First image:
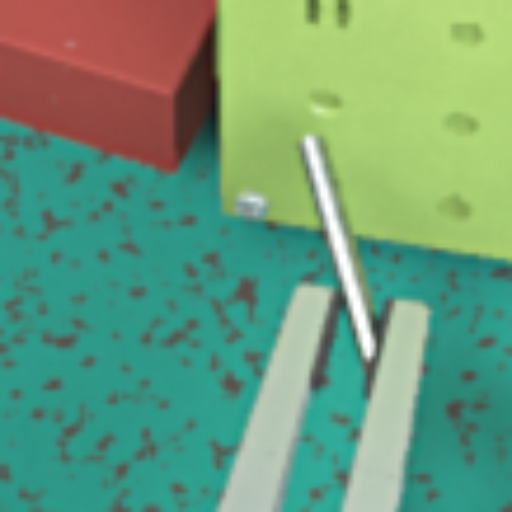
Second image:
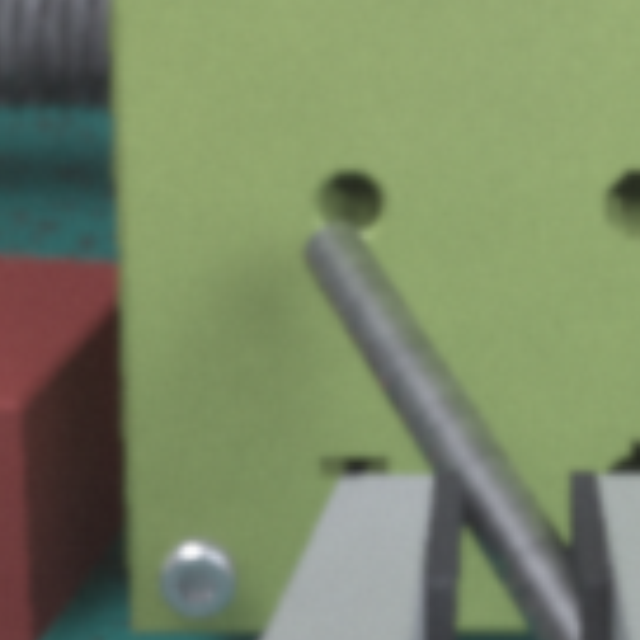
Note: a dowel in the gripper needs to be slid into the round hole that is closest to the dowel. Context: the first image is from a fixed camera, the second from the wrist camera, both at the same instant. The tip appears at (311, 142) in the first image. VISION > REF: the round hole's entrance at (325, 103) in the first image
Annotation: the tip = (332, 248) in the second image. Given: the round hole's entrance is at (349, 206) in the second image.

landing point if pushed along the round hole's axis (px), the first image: (321, 103)
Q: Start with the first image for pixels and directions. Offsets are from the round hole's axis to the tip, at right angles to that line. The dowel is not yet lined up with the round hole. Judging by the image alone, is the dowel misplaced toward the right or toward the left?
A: Toward the left
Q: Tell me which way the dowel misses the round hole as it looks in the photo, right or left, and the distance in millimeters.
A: Left, 1 millimeter
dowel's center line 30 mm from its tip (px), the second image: (519, 541)
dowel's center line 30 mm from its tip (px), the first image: (362, 317)
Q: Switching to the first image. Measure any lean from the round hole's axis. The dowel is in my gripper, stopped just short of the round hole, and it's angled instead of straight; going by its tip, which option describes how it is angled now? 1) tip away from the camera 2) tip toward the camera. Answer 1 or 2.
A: 2
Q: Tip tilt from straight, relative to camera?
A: 14° toward the camera.
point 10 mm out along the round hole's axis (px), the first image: (313, 151)
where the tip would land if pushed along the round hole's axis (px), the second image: (340, 208)
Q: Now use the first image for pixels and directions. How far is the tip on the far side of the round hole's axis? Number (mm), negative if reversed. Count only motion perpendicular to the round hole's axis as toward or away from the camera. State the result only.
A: 0
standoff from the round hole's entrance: 8 mm
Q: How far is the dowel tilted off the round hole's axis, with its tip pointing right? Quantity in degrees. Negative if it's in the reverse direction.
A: -28
